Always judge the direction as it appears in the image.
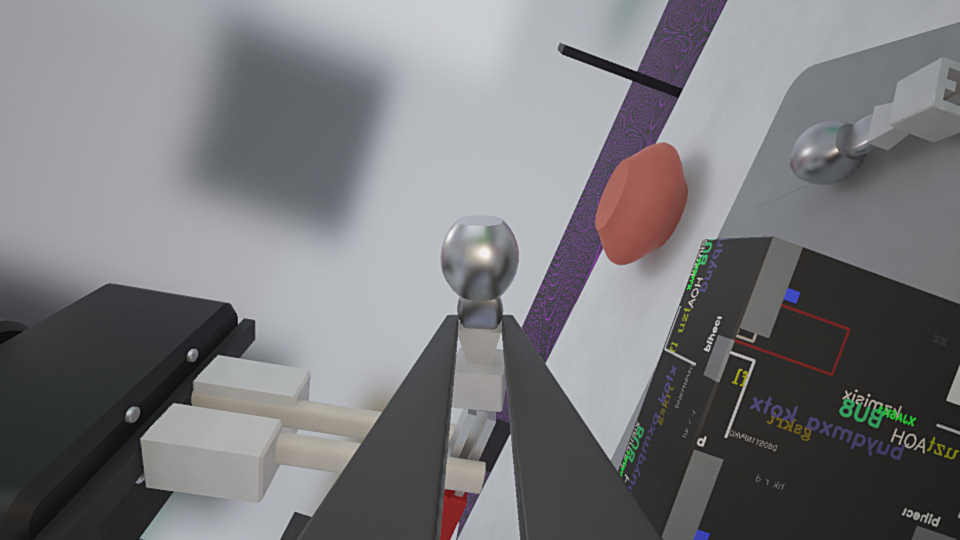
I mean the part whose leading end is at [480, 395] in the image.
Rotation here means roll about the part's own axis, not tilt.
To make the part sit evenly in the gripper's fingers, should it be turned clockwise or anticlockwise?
anticlockwise

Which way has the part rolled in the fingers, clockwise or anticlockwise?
clockwise
